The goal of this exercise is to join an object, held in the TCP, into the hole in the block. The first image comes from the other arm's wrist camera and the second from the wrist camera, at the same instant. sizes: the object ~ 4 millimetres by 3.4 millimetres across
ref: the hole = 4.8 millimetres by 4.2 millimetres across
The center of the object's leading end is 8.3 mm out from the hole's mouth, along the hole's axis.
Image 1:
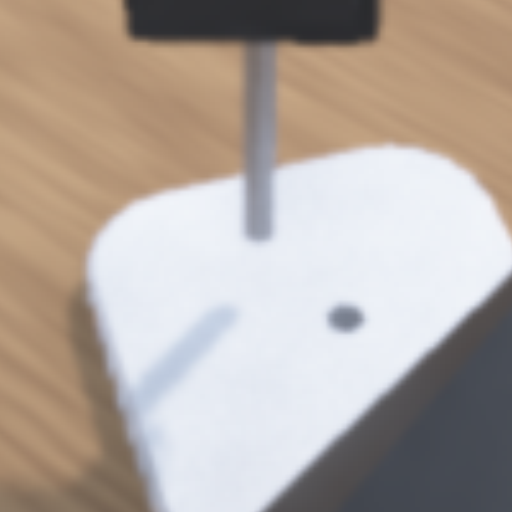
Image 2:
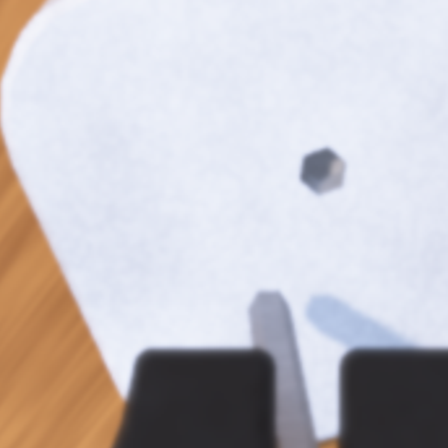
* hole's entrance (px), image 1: (345, 318)
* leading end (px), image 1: (258, 232)
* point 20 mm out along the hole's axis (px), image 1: (344, 193)
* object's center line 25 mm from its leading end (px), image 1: (260, 77)
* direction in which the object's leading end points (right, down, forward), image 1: [-0.02, 0.72, 0.69]
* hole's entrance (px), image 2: (323, 171)
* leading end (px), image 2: (268, 307)
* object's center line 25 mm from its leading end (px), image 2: (287, 416)
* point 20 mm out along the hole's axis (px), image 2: (329, 248)
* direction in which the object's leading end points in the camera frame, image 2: [-0.08, -0.48, 0.87]
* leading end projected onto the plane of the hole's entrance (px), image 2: (269, 273)
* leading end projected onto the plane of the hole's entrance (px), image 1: (261, 282)

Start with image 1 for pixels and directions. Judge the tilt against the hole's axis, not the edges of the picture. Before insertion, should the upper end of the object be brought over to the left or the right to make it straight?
left

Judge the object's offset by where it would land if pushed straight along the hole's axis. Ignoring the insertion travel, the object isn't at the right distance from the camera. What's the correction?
Bring it closer to the camera.

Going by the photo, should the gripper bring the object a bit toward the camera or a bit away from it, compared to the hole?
A bit toward the camera, 5.9 mm.

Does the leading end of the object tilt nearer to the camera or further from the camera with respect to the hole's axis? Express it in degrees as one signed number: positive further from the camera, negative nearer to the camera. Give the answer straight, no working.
4

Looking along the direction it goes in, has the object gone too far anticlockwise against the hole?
No

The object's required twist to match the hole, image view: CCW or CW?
CCW
